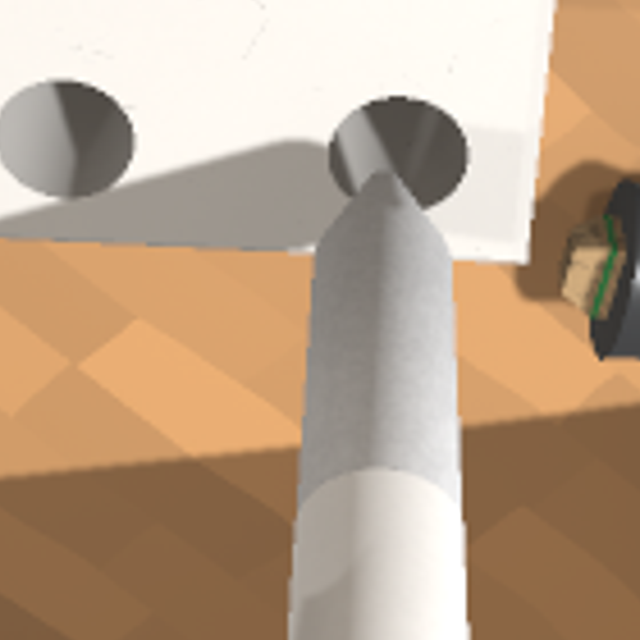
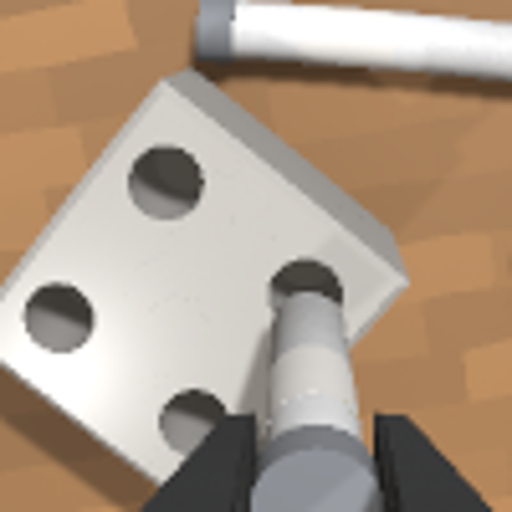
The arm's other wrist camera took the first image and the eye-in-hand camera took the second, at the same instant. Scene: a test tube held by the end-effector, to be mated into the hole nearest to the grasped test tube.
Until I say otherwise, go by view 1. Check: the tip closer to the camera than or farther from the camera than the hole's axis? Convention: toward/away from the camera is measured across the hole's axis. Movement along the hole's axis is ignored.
farther
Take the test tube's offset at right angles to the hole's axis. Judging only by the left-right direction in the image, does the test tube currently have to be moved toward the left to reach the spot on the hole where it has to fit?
No
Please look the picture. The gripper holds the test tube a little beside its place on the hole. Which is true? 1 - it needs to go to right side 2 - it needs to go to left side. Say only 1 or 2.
1
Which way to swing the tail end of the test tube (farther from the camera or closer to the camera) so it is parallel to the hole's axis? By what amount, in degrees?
closer, 2 deg
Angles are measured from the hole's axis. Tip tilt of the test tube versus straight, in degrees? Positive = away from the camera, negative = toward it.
-2°
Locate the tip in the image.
[383, 183]
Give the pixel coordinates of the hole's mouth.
[398, 156]
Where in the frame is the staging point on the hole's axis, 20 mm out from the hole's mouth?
[401, 299]
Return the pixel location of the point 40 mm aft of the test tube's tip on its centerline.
[379, 536]
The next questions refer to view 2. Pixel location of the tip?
[307, 309]
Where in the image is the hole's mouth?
[305, 295]
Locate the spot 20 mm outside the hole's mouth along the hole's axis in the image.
[304, 324]
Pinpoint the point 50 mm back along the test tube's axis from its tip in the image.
[312, 411]
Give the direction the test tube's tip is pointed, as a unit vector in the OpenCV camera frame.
[-0.01, -0.40, 0.92]
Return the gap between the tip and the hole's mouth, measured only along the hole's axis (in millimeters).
2.1 mm
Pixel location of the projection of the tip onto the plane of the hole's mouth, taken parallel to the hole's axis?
[307, 306]
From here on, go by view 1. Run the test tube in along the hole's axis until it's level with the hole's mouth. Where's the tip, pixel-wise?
[383, 169]
